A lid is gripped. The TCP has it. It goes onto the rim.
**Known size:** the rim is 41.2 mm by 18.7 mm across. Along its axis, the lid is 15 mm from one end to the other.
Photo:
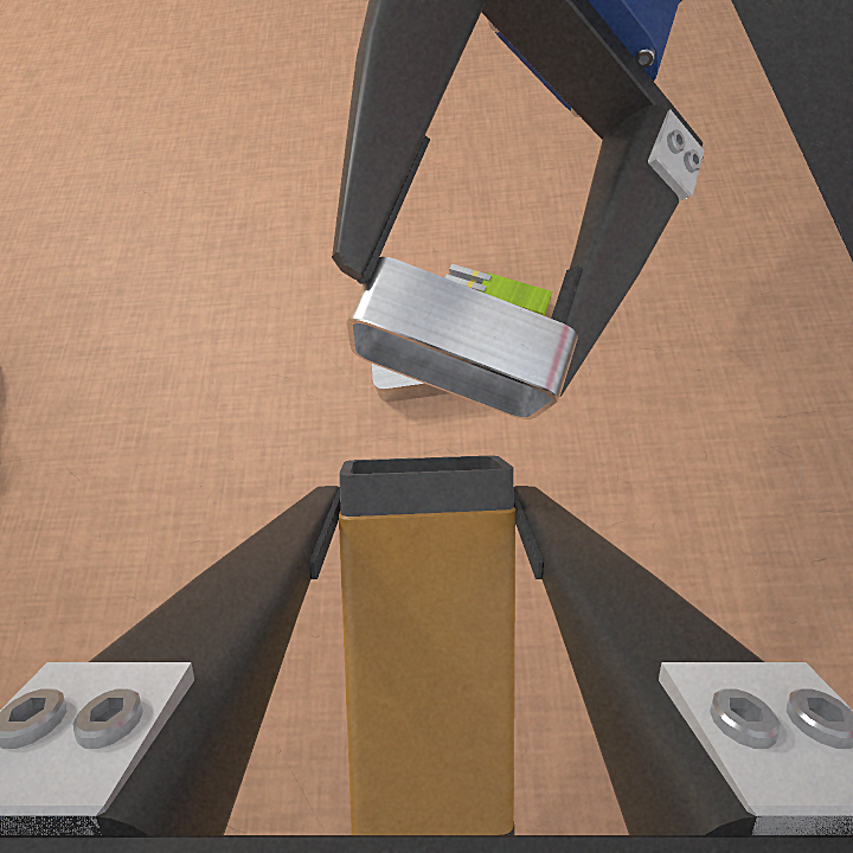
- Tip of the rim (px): [425, 464]
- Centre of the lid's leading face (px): [447, 374]
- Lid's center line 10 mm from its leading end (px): [461, 334]
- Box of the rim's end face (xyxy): [338, 455, 516, 475]
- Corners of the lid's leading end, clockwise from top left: [344, 313], [566, 397], [528, 423], [350, 355]
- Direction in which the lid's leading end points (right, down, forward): [-0.34, 0.91, -0.23]
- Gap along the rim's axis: 22.4 mm
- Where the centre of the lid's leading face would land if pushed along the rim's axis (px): [448, 475]
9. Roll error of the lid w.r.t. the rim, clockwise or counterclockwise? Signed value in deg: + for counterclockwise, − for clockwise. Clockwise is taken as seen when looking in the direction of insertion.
-3
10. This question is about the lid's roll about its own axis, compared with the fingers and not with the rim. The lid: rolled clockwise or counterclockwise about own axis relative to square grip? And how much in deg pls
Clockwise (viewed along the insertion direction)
26° clockwise
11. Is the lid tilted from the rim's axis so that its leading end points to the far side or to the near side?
Near side
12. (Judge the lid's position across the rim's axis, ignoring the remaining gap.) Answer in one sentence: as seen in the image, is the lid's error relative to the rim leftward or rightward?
Its error is rightward.
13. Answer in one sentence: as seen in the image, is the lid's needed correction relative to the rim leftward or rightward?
Its needed correction is leftward.
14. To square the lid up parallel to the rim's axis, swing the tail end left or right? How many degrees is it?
20° left
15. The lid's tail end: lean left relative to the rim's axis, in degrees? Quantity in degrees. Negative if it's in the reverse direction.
-20
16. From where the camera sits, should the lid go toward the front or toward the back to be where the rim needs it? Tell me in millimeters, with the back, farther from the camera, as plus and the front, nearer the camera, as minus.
+12.2 mm
